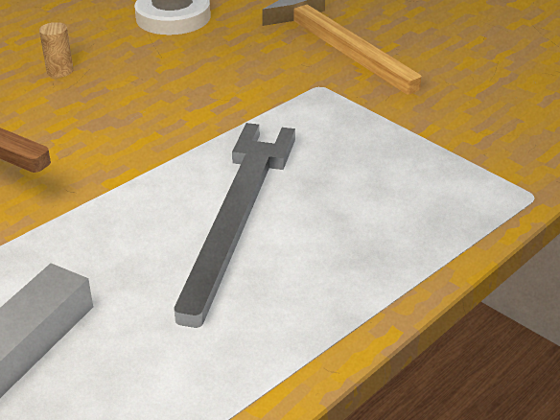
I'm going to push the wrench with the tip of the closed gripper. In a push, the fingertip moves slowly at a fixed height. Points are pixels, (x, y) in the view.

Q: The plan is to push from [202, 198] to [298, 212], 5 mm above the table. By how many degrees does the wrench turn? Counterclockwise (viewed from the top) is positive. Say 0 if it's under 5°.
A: -27
